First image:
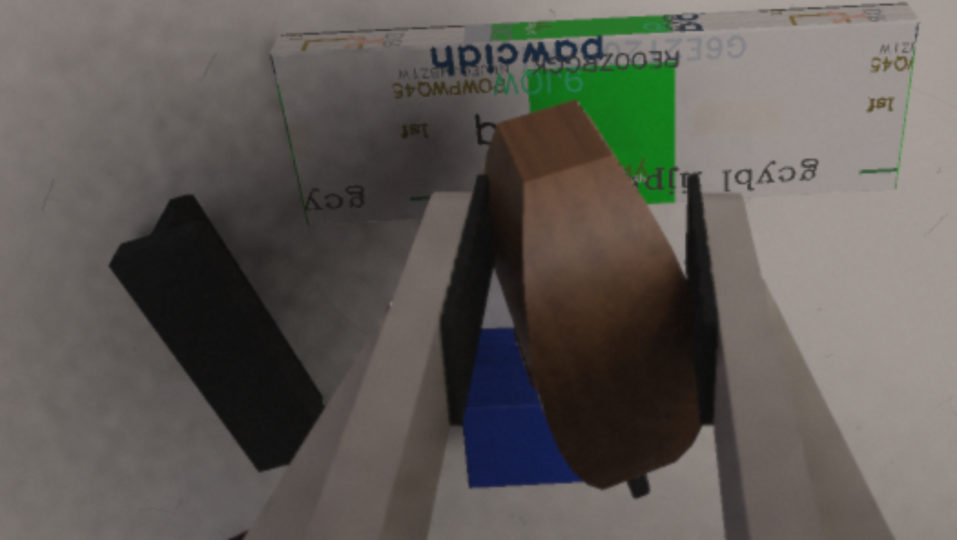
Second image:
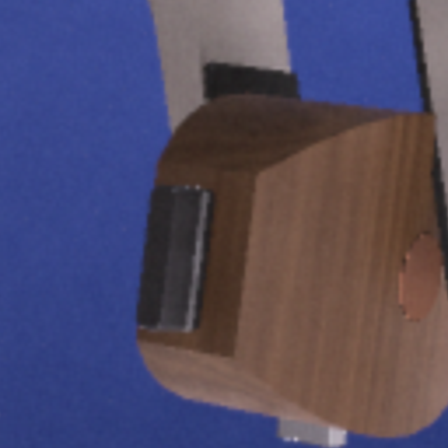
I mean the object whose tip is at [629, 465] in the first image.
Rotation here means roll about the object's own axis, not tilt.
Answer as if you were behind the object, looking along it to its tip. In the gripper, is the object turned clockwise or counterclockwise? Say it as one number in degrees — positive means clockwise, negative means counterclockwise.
-18
